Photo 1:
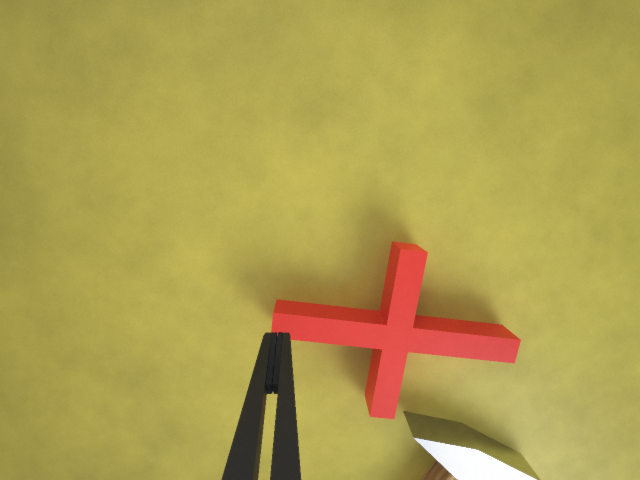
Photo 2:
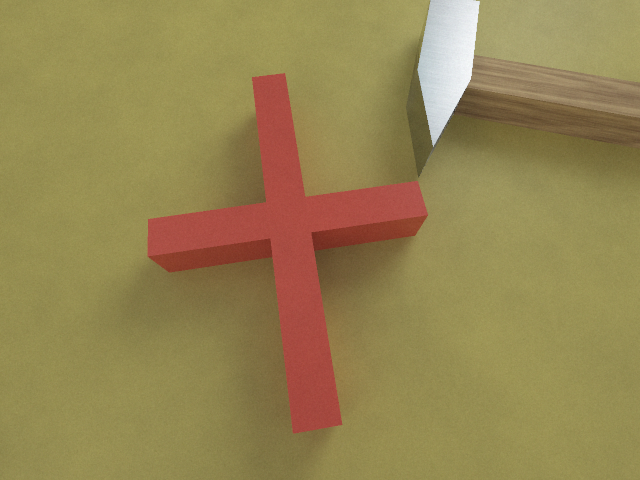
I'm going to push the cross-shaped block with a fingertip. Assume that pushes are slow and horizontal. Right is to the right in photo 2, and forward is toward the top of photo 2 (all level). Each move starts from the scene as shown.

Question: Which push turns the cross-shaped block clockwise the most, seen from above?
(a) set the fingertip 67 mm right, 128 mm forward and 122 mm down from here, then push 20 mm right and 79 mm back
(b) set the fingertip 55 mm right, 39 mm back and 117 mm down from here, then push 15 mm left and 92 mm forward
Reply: (a)

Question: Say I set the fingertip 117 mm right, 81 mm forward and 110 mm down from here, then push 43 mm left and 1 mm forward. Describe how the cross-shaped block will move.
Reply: It slides along with almost no turn.

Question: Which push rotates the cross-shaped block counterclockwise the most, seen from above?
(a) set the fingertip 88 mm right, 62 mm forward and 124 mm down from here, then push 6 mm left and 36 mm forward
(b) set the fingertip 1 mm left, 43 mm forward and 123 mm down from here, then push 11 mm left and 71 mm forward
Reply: (a)
